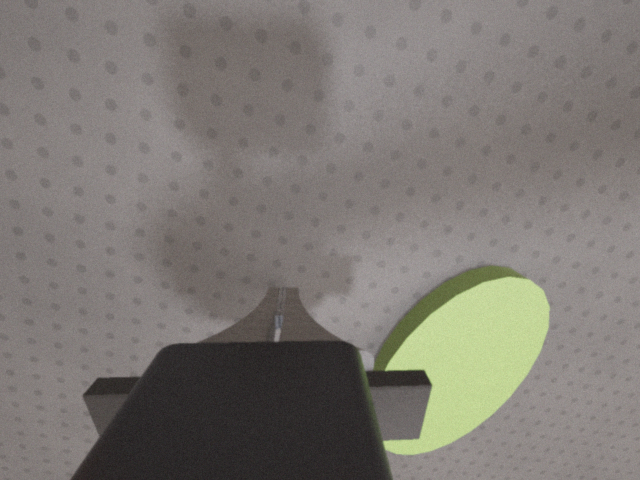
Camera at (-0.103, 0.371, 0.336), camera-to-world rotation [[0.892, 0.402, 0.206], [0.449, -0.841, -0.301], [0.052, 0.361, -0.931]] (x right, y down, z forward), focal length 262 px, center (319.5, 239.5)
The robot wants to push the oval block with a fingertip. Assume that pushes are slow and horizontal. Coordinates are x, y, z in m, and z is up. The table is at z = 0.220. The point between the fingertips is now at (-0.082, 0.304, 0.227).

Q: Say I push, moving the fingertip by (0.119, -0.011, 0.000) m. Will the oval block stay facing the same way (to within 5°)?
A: Yes.
